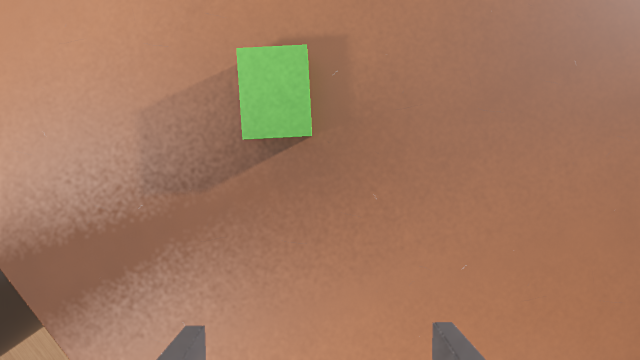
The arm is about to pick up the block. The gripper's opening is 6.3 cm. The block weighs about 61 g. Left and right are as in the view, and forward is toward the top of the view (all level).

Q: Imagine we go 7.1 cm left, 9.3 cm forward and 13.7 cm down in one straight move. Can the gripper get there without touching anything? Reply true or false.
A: false
